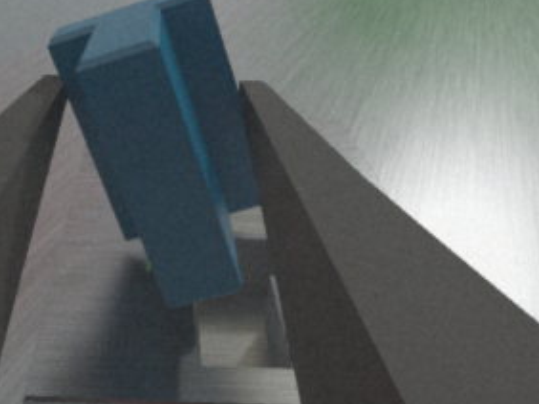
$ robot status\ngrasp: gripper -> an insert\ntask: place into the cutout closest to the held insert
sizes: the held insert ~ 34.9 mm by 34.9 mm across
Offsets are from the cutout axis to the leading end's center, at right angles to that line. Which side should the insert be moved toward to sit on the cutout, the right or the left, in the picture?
right
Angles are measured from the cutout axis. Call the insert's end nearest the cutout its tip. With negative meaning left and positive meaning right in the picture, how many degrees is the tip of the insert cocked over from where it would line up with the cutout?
20°
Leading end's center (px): [201, 245]
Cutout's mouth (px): [235, 289]
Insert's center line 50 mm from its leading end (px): [124, 32]
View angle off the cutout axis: 47°
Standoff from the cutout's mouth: 11.2 mm
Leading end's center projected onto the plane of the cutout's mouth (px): [198, 286]
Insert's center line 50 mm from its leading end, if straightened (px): [216, 24]
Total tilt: 20°
